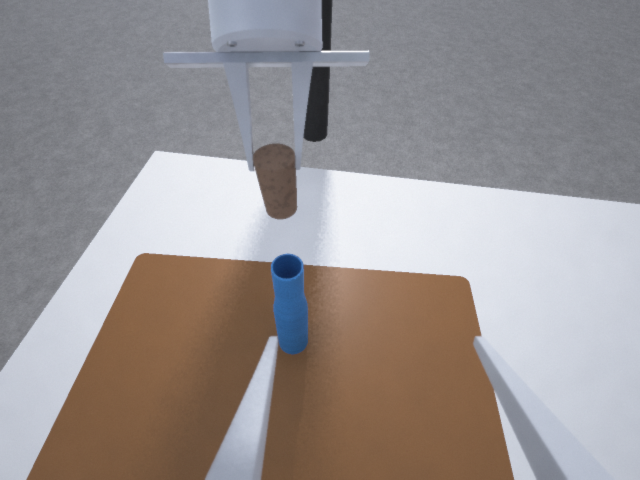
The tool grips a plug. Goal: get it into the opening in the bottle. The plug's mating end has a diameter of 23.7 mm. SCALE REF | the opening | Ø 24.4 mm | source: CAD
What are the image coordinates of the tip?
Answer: x=281, y=207
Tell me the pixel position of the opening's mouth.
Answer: x=287, y=266
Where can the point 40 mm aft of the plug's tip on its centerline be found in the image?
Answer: x=274, y=161
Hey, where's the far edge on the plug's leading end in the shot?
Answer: x=280, y=196
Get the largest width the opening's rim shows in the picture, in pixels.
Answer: 29 px
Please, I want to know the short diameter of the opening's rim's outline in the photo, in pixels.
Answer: 24 px
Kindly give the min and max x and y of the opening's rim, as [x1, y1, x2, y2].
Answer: [272, 254, 301, 278]
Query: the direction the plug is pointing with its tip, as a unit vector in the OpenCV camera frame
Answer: [0.02, 0.62, 0.78]
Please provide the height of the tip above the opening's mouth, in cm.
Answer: 7.23 cm
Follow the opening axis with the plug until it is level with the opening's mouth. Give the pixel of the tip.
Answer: x=286, y=267
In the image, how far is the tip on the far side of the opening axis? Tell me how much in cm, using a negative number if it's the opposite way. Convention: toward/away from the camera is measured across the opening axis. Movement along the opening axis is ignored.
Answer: -0.11
